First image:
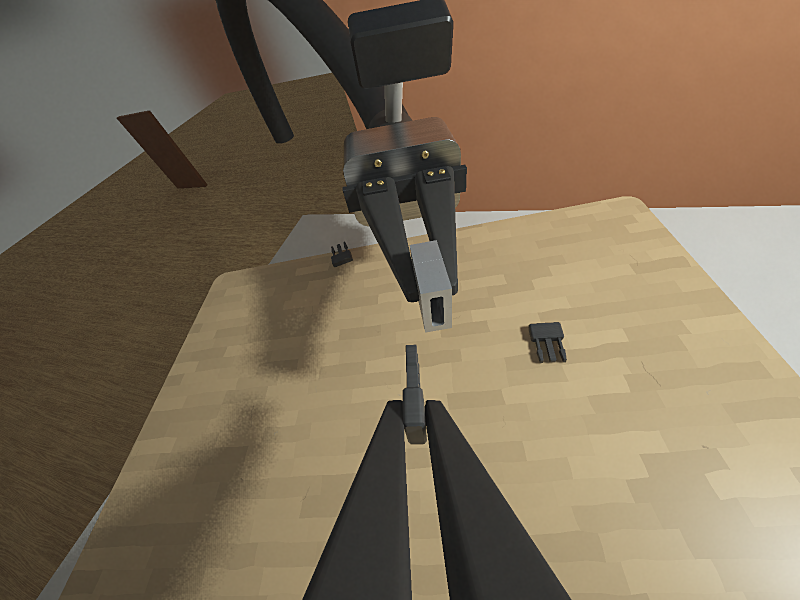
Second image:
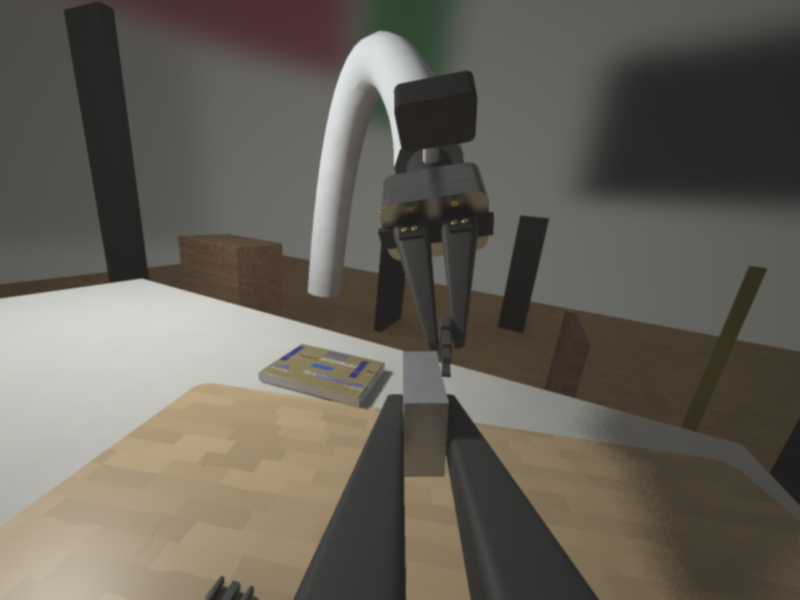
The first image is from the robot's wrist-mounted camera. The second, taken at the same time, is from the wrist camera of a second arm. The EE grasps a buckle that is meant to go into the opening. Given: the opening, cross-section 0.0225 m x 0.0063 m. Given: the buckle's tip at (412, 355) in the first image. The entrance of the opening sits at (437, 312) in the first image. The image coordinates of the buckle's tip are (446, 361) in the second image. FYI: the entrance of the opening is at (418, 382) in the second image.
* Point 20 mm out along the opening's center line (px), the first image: (446, 346)
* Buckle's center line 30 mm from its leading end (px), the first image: (415, 424)
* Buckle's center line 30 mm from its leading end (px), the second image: (445, 337)
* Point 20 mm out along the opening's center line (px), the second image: (416, 360)
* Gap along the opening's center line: 21.3 mm
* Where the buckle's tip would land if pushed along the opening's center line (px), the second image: (453, 384)
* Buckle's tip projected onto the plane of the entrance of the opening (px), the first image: (406, 318)

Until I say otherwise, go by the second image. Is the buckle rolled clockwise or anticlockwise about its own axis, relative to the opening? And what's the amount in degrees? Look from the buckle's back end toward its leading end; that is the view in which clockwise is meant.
Clockwise, 1°

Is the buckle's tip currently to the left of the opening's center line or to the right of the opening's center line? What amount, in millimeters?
Right, 15.1 mm

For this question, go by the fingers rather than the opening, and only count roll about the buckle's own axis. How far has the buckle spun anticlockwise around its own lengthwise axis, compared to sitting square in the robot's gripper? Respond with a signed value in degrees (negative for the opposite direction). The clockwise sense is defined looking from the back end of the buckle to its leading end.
7

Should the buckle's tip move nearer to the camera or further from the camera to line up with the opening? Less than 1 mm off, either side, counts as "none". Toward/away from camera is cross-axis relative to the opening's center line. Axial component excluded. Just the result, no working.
Nearer

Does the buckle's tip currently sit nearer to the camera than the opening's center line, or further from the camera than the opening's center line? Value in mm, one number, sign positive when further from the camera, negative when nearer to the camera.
4.1

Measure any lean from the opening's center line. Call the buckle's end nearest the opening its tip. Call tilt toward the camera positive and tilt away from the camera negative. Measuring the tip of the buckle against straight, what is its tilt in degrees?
+2°

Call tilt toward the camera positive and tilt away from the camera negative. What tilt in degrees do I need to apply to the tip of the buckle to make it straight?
-2°

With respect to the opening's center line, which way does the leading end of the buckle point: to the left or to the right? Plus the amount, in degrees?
Left, 6°

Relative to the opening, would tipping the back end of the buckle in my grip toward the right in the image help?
No

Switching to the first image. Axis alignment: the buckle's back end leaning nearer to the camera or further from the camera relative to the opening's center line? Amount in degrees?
Further, 1°
